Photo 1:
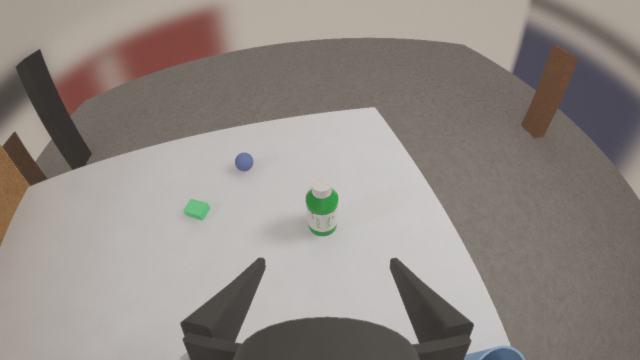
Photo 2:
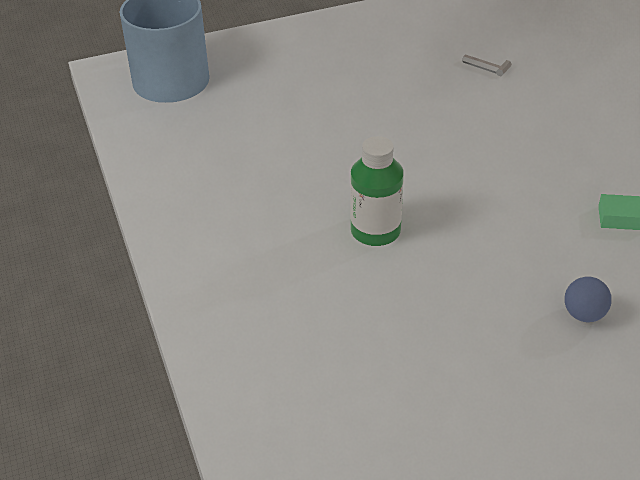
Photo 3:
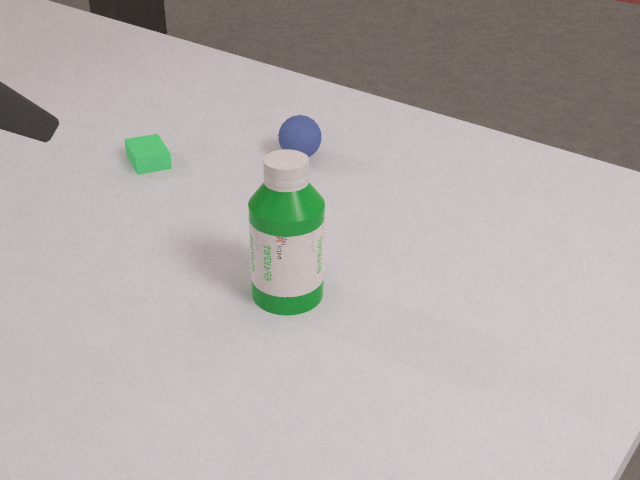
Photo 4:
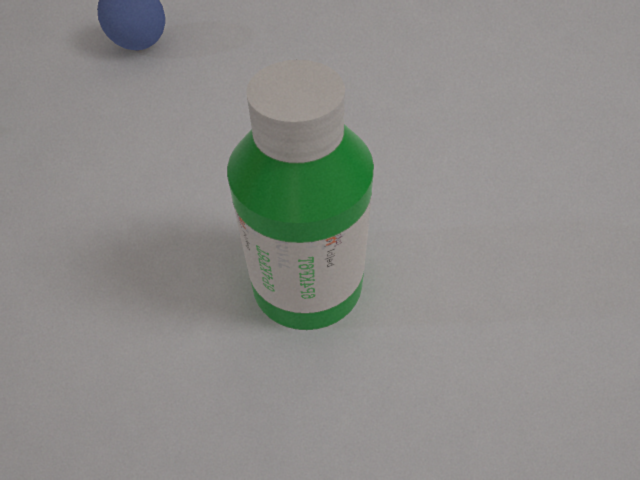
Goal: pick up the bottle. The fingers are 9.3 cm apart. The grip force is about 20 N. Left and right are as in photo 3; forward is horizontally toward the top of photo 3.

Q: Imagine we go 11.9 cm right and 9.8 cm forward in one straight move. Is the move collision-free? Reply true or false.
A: true
